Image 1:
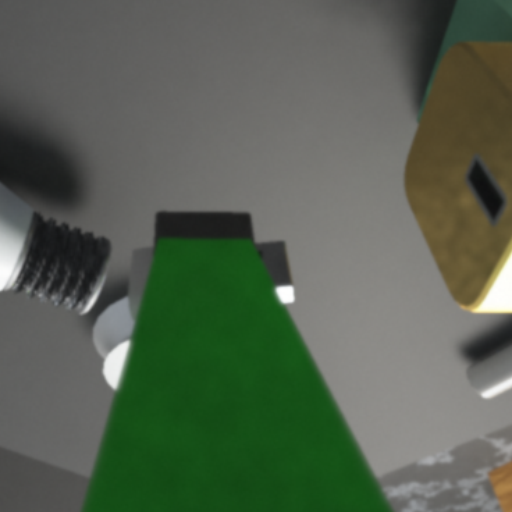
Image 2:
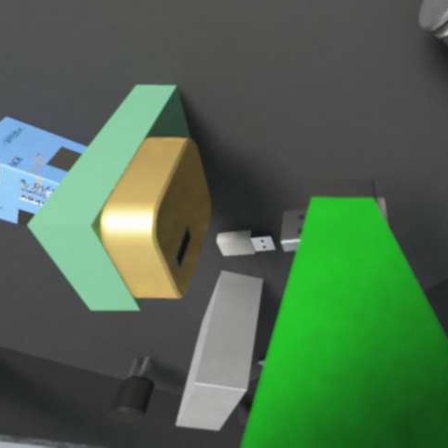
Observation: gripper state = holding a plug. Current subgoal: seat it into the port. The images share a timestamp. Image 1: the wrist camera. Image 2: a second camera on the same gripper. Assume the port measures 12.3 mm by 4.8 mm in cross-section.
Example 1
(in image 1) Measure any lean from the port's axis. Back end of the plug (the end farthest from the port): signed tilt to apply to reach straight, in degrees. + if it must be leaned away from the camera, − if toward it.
-7°
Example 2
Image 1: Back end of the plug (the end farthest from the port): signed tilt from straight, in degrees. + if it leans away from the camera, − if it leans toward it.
7°
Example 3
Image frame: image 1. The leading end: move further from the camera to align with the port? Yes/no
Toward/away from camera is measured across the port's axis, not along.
no
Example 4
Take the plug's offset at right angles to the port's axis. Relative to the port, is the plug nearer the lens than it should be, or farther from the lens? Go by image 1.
Farther
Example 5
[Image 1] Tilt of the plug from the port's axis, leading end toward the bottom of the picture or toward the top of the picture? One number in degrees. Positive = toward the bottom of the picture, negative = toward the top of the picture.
-6
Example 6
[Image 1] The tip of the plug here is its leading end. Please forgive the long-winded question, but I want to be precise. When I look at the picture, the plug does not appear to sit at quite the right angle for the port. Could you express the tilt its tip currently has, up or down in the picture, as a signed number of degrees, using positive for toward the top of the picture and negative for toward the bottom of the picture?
+6°
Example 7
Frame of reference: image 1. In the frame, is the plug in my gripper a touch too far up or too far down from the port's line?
down
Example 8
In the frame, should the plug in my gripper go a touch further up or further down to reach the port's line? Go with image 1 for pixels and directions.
up
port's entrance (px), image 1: (485, 188)
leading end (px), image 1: (289, 269)
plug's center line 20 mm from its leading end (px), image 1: (186, 278)
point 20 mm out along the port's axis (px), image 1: (376, 187)
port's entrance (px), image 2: (183, 246)
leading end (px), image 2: (283, 230)
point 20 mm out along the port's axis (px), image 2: (243, 247)
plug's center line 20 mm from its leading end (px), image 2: (350, 224)
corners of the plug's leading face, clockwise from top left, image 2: (283, 210), (286, 220), (283, 252), (280, 242)
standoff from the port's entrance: 0.0347 m
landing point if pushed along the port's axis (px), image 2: (165, 229)
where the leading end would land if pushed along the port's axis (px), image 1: (467, 271)
